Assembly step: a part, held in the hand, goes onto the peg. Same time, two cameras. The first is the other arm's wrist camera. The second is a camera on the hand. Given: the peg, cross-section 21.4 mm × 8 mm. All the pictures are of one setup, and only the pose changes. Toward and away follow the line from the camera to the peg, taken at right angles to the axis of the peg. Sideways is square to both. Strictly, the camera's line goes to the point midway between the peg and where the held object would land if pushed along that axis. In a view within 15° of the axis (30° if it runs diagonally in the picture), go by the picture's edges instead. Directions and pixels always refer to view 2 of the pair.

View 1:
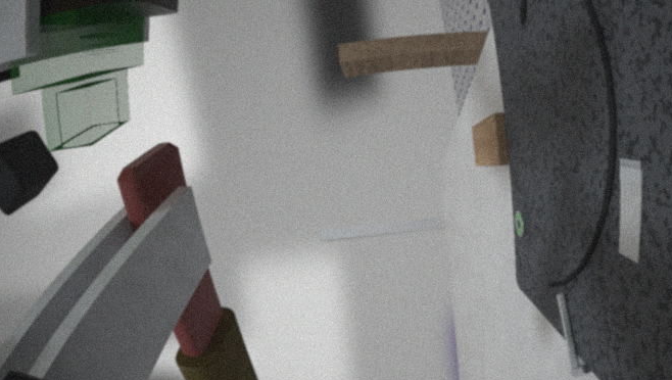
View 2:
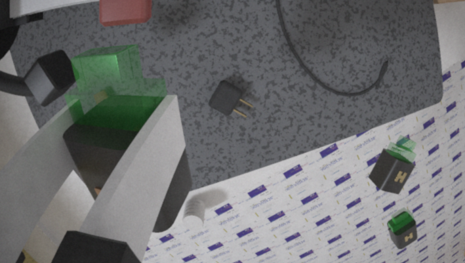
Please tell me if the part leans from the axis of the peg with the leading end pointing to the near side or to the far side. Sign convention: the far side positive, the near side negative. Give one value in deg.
-3
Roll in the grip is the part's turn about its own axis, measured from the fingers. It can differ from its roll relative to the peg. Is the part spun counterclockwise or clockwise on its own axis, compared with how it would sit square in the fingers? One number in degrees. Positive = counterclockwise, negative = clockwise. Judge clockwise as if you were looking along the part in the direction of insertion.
8
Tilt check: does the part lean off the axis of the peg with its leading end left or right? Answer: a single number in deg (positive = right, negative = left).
-6
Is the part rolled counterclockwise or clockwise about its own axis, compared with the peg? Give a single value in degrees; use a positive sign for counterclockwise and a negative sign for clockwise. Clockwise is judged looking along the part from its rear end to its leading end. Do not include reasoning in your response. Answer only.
17
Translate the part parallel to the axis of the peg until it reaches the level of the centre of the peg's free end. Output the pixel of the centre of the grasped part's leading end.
(100, 28)

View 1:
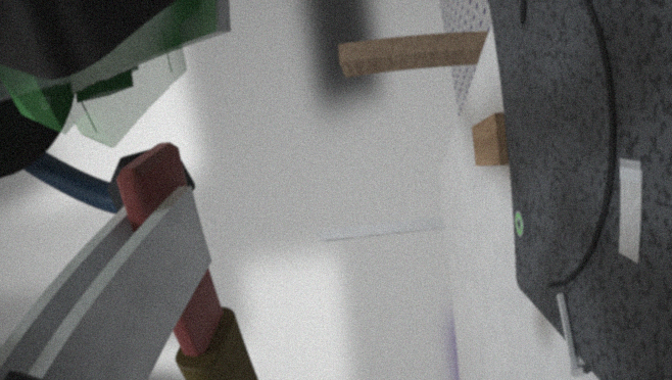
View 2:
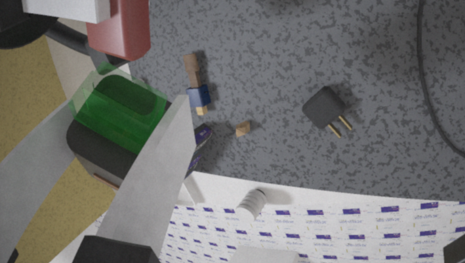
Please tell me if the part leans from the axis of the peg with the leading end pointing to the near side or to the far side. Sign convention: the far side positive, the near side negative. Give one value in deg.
-32
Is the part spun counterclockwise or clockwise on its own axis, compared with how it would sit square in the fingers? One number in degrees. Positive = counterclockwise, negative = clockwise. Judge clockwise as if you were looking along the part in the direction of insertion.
16
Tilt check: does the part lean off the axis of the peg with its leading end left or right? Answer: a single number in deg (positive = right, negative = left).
6
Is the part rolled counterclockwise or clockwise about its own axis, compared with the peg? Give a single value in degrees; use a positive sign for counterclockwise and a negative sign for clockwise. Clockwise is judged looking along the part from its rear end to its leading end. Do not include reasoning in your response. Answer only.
-15
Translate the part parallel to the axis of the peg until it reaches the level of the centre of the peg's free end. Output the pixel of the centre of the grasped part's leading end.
(117, 47)

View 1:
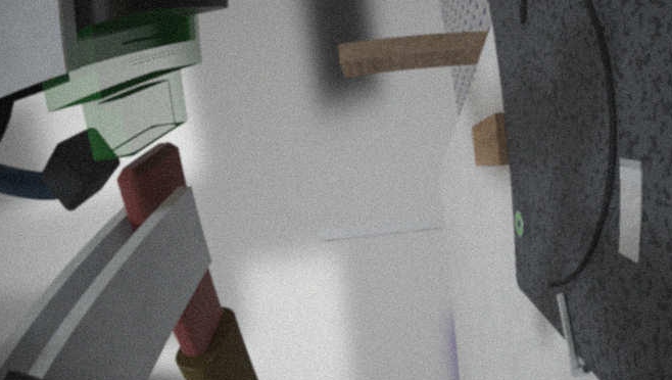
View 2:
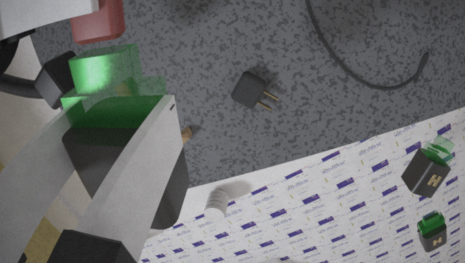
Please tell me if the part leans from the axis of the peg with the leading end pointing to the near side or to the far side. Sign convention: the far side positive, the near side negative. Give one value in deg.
0
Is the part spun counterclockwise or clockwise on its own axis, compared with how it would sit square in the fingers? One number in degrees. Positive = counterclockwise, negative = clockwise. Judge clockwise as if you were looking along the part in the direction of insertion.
0
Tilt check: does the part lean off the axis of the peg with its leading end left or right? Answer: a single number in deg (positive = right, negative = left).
0
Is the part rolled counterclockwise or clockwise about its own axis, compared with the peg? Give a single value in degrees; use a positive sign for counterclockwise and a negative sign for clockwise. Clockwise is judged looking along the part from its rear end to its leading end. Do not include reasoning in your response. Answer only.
0
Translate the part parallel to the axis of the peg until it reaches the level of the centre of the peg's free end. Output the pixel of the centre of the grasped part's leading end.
(99, 40)

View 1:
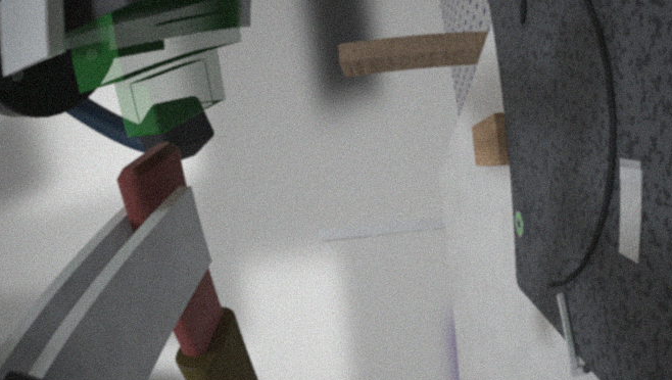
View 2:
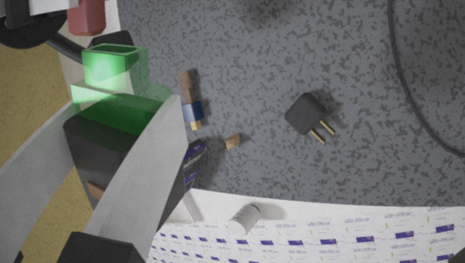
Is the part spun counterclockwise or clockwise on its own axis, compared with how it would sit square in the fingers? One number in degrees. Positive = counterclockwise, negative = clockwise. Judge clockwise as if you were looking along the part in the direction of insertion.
14
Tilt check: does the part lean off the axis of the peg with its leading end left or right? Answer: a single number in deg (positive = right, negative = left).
4
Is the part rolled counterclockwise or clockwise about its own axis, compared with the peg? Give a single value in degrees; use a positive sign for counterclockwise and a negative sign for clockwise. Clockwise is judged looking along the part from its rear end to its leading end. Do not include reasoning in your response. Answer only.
-12
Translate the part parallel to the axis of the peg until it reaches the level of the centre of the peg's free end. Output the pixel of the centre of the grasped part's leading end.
(111, 30)
